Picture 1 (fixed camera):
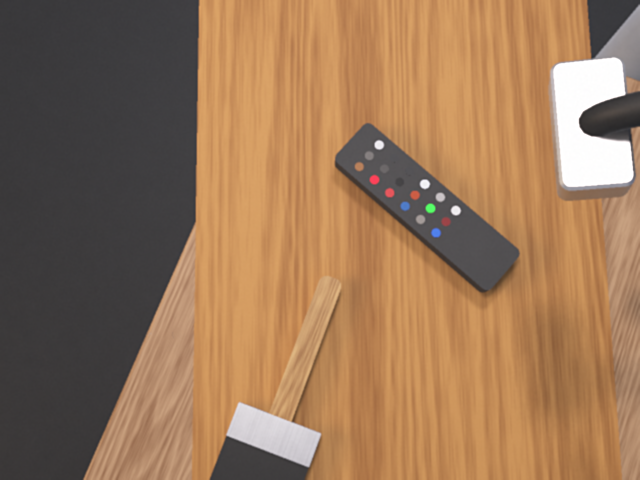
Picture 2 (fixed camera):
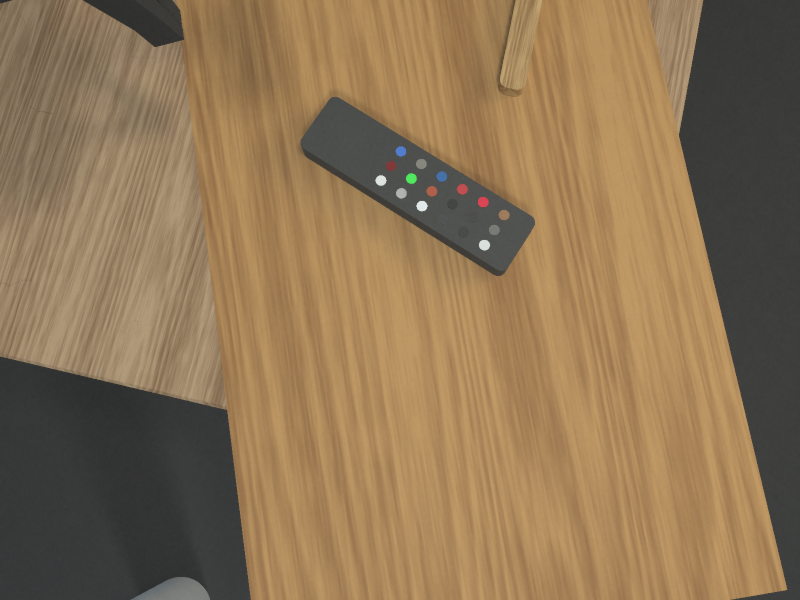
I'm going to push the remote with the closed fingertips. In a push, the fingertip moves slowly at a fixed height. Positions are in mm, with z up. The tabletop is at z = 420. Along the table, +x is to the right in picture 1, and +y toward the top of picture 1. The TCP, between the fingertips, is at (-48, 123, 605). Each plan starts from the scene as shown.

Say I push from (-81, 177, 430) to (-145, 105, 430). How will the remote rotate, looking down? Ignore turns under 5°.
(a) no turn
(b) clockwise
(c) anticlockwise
b

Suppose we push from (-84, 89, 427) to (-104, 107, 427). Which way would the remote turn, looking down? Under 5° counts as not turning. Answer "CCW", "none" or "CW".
none

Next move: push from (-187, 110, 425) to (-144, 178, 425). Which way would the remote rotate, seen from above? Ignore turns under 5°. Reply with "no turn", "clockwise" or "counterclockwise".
counterclockwise

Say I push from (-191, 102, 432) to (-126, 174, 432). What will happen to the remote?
It slides, and turns counterclockwise by about 45° (seen from above).

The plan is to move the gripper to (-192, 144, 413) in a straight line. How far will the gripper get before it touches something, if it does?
About 209 mm

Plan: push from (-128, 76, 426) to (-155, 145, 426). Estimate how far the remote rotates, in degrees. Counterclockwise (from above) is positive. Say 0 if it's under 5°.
20

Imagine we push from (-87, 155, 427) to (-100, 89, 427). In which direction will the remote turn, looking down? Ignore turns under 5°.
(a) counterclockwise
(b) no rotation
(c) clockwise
c

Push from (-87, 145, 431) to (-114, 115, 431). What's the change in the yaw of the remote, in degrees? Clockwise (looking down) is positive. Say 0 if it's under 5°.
17

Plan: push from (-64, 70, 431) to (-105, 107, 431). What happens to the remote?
It slides along with almost no turn.

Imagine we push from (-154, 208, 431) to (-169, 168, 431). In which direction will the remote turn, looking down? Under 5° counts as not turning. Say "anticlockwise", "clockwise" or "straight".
anticlockwise

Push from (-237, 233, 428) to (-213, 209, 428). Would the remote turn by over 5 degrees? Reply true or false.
false

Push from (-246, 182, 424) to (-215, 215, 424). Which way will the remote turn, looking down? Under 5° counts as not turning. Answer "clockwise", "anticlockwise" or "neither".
clockwise

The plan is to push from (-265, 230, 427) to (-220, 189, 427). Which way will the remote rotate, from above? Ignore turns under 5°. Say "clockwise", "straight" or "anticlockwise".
straight

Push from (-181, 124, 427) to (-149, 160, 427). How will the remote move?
It slides, and turns counterclockwise by about 25° (seen from above).

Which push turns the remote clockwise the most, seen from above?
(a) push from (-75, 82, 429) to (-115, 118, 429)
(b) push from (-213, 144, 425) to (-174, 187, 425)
(b)
